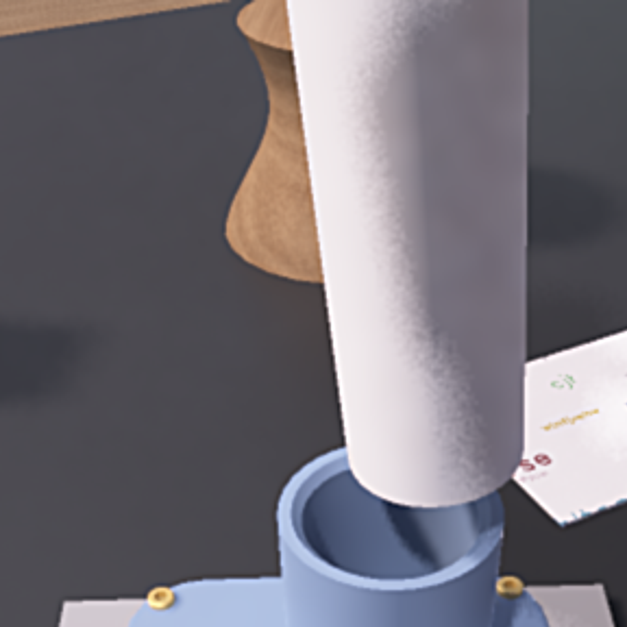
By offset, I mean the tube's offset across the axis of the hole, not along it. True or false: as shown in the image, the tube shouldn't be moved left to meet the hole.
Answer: False

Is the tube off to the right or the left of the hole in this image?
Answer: The right

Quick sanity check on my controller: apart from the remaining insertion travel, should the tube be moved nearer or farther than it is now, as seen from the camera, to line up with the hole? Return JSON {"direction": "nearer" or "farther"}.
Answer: {"direction": "farther"}

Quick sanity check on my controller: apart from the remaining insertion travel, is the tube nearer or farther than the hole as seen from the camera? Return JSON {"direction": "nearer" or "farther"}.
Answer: {"direction": "nearer"}

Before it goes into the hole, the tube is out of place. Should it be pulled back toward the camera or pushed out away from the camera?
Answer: Pushed out

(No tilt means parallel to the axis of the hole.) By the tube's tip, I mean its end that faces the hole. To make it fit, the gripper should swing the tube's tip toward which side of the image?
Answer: Left

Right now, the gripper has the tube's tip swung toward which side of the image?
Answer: Right

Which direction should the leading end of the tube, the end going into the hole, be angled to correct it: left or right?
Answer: left
